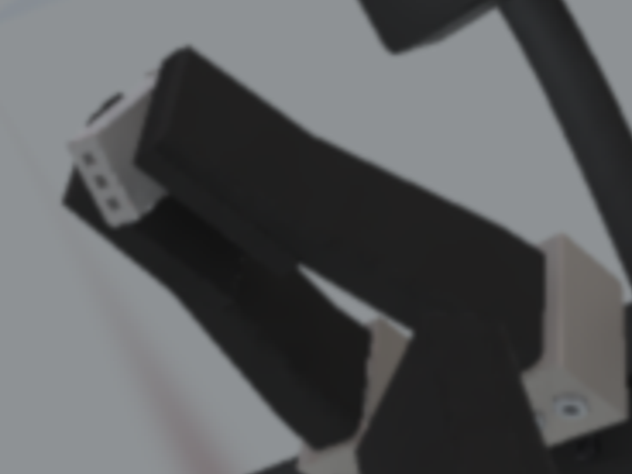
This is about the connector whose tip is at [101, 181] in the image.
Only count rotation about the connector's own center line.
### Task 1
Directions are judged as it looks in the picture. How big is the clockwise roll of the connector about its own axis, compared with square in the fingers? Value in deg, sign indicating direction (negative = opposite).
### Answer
12
